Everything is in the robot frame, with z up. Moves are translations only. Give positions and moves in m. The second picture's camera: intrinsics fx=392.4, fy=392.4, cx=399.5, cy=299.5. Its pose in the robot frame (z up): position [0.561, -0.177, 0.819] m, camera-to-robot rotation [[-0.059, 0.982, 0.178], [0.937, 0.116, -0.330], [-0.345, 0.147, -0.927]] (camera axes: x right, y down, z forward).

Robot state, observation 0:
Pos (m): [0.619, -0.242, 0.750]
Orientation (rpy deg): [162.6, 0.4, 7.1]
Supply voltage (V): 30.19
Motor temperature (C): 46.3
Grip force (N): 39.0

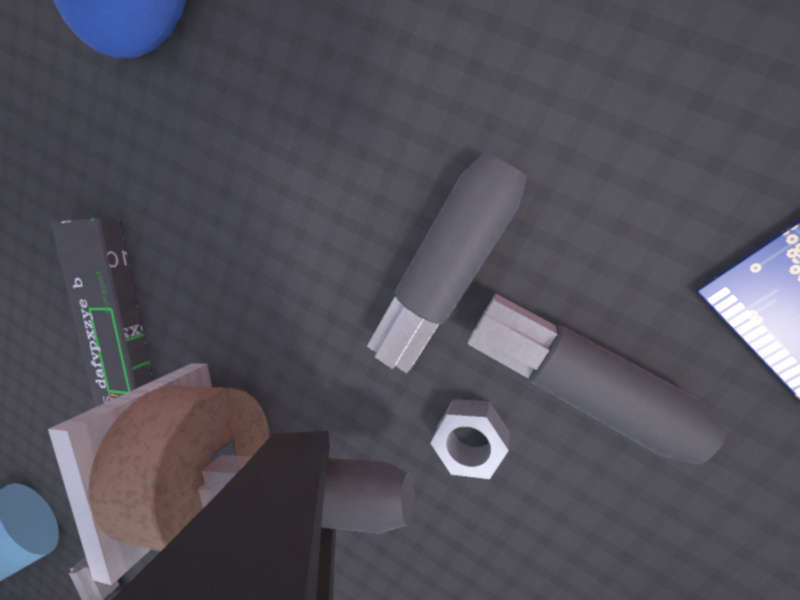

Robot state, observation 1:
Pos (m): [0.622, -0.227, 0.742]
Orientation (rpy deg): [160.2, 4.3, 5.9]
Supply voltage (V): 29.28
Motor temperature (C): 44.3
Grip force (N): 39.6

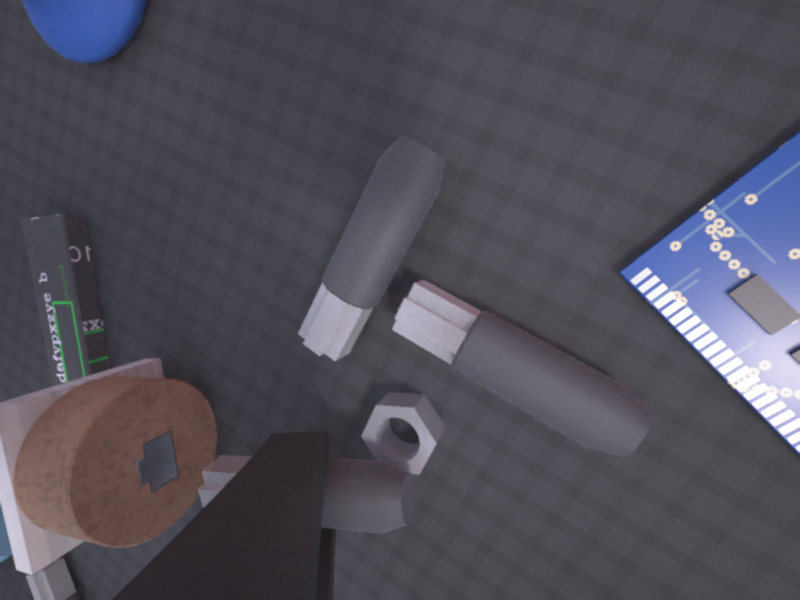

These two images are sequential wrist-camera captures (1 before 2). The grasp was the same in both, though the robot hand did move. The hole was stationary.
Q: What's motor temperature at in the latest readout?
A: 44.3 C
